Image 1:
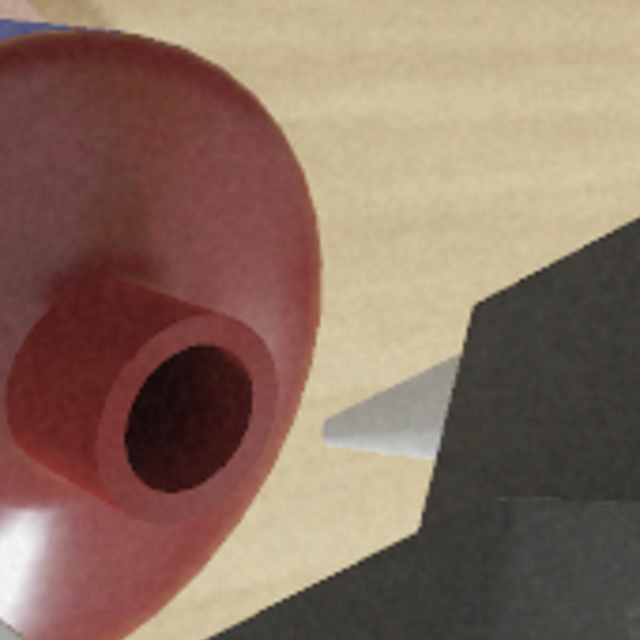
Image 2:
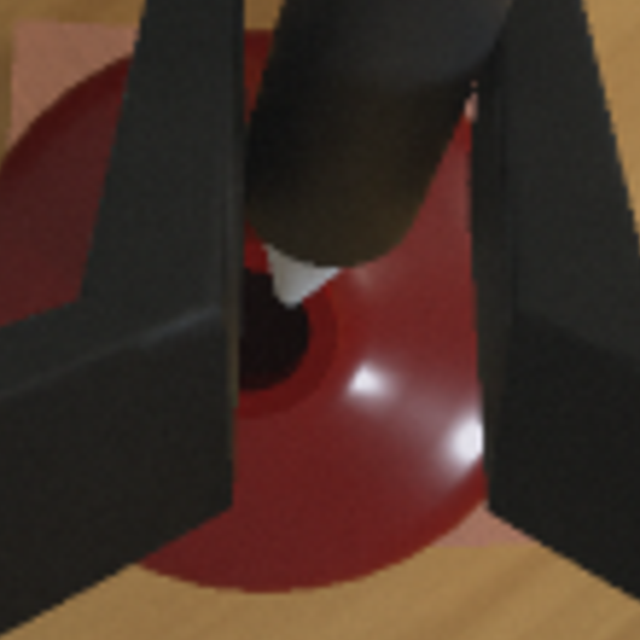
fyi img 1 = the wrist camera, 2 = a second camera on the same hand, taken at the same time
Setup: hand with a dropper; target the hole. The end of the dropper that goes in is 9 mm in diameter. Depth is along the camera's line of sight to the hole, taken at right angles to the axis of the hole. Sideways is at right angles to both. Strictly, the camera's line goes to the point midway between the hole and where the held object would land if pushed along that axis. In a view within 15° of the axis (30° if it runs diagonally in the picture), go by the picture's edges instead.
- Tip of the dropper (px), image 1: (330, 431)
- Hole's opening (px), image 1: (190, 417)
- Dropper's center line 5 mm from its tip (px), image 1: (389, 420)
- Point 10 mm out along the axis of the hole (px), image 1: (254, 446)
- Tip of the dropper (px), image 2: (289, 292)
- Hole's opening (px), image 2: (244, 330)
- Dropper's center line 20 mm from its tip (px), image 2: (334, 169)
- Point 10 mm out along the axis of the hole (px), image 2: (239, 338)
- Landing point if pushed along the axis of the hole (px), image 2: (292, 287)
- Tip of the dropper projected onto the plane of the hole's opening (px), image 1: (254, 399)
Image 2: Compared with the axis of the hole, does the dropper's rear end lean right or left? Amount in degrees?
8.2° right
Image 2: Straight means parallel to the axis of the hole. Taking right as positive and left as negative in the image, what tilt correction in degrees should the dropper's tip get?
8.2°
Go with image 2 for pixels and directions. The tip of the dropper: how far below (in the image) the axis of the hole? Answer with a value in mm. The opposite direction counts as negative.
-3.5
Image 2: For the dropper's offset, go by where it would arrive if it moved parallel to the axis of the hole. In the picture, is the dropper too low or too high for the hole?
It's too high in the picture.
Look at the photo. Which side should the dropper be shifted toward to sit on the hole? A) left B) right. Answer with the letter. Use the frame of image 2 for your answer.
A
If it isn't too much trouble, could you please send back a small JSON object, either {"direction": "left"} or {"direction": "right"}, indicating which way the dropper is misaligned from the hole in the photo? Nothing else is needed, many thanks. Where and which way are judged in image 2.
{"direction": "right"}
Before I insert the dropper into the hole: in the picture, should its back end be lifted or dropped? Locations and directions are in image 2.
Dropped
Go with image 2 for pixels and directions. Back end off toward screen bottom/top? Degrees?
Toward screen top, 25.4°
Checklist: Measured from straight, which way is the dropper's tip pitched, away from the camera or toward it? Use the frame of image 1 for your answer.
The tip is pitched 15.2° toward the camera.
